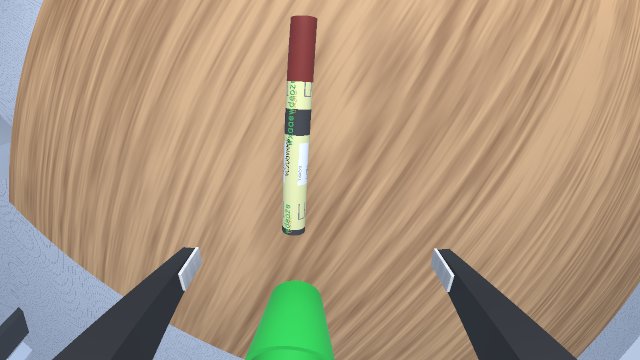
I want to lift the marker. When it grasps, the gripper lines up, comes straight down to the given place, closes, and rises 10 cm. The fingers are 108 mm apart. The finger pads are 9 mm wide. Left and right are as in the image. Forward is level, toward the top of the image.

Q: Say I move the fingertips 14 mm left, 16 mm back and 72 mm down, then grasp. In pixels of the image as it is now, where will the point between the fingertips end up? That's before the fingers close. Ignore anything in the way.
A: [296, 220]

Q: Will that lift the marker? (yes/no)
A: yes

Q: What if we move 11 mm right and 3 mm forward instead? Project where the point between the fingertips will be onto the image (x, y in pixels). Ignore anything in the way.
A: [340, 254]

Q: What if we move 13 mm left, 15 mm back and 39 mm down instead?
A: [293, 243]

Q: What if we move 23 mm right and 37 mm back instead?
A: [360, 316]

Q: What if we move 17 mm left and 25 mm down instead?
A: [283, 232]

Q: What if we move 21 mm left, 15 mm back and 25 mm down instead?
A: [278, 257]

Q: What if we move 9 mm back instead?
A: [316, 275]
